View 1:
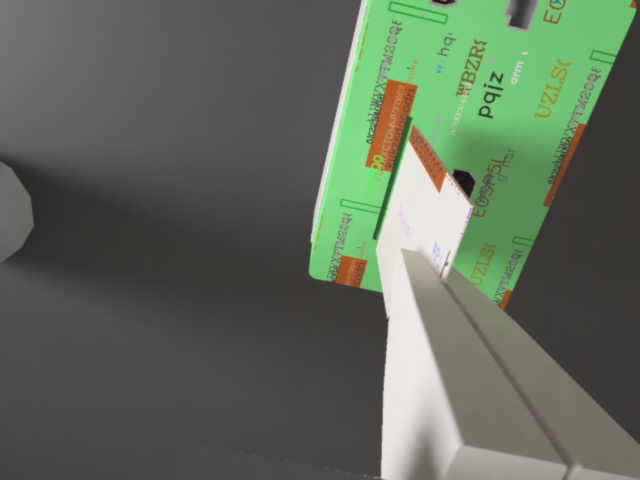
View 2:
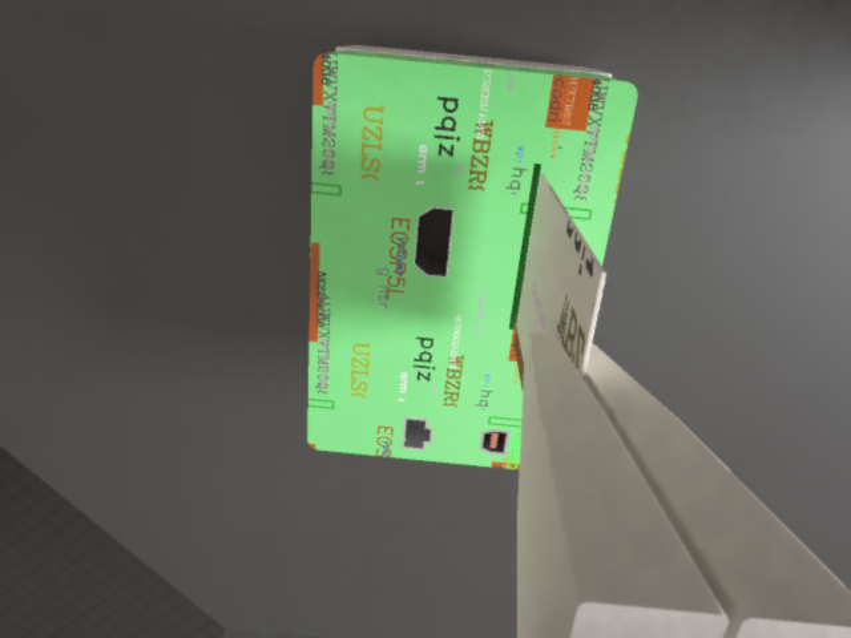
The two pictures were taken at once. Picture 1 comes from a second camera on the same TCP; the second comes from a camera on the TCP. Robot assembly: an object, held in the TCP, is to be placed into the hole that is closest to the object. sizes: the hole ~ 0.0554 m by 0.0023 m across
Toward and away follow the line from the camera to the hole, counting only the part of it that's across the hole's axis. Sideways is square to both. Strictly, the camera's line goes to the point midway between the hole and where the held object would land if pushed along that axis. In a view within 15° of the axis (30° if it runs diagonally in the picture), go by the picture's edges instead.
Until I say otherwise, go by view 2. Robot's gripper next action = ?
It's lined up and straight, so push it straight in.
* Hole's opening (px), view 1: (391, 181)
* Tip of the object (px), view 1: (394, 190)
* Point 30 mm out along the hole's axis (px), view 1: (399, 206)
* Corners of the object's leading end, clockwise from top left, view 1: (411, 127), (414, 128), (378, 247), (376, 246)
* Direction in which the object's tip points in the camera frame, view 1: [0.03, -0.42, 0.91]
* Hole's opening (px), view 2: (524, 251)
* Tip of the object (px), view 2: (527, 262)
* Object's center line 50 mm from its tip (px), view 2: (548, 331)
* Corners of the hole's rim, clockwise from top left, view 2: (534, 163), (541, 164), (515, 329), (508, 328)
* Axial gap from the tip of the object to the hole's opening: 11.7 mm
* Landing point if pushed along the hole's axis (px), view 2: (523, 250)
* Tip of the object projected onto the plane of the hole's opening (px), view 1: (391, 181)
